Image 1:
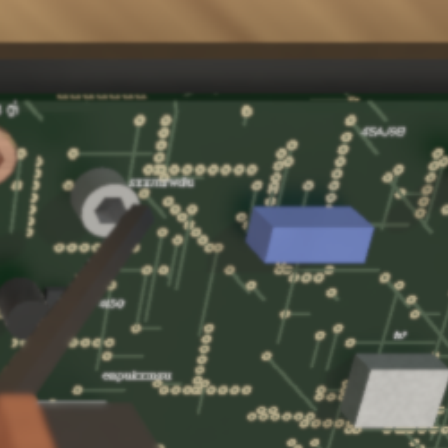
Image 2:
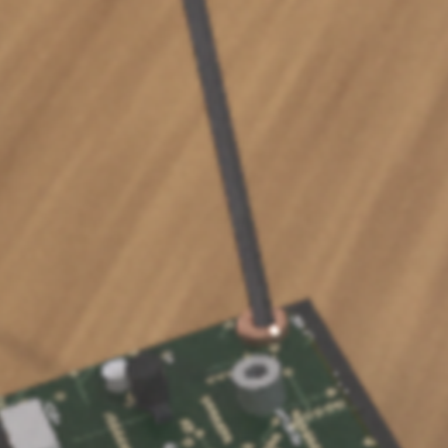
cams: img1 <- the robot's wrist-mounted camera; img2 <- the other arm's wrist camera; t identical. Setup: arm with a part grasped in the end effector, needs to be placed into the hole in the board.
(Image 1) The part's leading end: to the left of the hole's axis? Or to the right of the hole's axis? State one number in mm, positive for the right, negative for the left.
0.5

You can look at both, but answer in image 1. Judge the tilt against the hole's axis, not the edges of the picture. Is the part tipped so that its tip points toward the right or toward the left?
Its tip points toward the right.

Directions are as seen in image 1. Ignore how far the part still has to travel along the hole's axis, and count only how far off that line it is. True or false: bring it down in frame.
True

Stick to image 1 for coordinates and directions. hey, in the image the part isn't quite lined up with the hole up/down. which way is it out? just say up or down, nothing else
up

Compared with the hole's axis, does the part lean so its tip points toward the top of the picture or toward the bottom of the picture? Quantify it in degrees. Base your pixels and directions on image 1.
5.8° down

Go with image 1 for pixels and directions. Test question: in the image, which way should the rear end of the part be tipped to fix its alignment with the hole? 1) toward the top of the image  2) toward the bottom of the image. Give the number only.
2
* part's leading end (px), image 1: (139, 216)
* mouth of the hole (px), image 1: (110, 210)
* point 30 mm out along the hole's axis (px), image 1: (214, 354)
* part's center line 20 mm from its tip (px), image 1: (95, 277)
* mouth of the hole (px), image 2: (256, 371)
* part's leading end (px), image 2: (265, 327)
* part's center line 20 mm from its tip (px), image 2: (230, 167)
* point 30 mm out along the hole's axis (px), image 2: (210, 178)
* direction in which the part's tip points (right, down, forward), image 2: [0.16, 0.94, 0.31]
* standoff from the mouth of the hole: 6.8 mm
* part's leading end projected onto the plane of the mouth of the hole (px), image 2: (274, 368)
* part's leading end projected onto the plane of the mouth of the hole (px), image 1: (119, 190)
